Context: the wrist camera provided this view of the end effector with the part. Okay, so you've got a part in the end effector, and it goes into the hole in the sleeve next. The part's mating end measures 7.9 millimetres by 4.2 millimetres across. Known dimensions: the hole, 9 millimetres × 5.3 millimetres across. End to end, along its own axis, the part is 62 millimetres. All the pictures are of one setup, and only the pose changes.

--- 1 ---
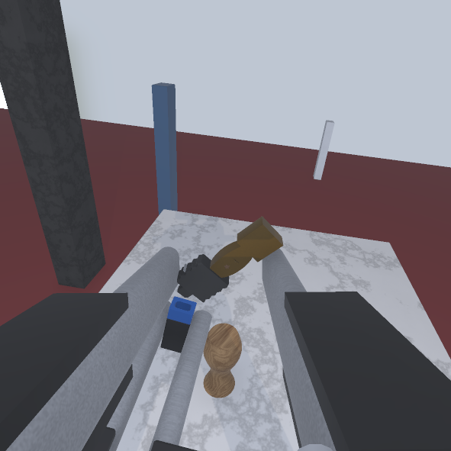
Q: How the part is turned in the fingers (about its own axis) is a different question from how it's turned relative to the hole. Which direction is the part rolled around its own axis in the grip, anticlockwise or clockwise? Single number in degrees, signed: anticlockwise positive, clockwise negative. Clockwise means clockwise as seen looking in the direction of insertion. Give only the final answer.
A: -1.4
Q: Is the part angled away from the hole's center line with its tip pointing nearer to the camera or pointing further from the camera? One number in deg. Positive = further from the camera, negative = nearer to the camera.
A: 0.9
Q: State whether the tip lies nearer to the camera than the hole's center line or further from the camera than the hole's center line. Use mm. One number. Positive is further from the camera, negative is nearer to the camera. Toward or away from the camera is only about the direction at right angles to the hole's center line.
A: -2.9
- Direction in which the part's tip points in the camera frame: [-0.76, 0.55, 0.35]

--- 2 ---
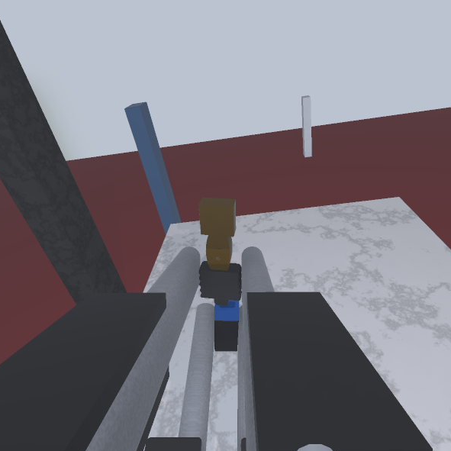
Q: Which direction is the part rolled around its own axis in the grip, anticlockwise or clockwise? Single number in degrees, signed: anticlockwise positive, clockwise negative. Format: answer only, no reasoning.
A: -7.6
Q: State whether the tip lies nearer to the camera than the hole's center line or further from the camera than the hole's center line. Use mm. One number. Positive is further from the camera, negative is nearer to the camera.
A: -2.4
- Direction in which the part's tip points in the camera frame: [-0.01, 0.86, 0.51]

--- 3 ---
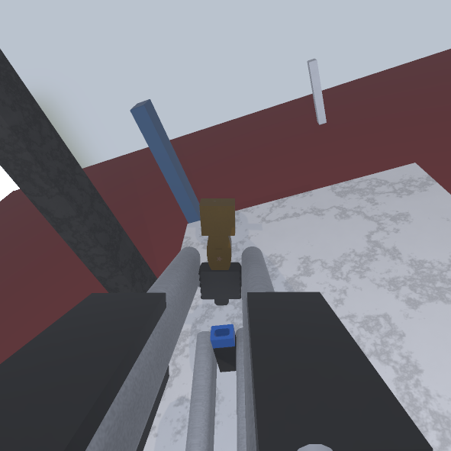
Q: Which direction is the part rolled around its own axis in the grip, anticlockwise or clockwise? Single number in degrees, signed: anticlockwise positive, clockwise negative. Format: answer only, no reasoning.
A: 0.0
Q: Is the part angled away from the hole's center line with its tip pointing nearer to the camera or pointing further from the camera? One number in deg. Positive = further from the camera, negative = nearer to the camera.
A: -2.1
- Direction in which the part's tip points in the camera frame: [-0.01, 0.86, 0.51]

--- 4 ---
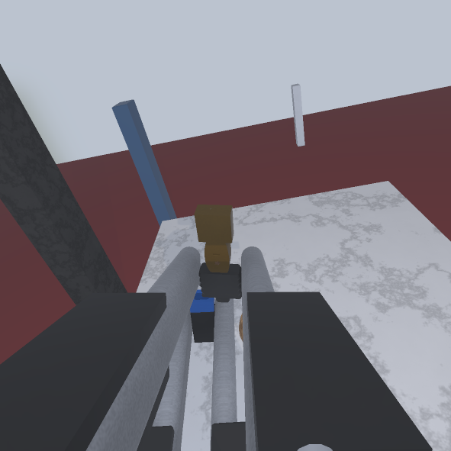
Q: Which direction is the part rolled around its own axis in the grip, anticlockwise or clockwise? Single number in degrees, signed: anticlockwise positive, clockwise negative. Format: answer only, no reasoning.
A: -5.9
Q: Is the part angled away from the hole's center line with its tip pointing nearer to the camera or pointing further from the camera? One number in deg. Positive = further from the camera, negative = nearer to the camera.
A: 6.5
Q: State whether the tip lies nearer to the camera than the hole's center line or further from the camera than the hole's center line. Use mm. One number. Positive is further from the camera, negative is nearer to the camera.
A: -5.5
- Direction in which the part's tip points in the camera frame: [0.03, 0.78, 0.63]

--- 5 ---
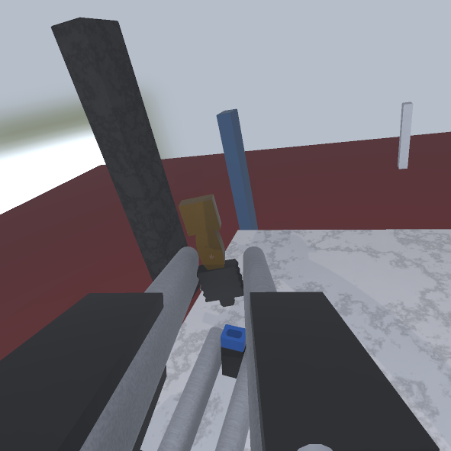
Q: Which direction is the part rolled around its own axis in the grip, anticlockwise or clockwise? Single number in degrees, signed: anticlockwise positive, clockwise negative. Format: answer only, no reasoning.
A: -1.8
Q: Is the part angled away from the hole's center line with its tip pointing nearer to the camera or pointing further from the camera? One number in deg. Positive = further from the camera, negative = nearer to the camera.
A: -5.3
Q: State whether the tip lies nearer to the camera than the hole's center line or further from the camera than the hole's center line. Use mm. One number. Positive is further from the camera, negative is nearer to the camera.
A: 1.6
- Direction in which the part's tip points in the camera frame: [0.22, 0.88, 0.43]
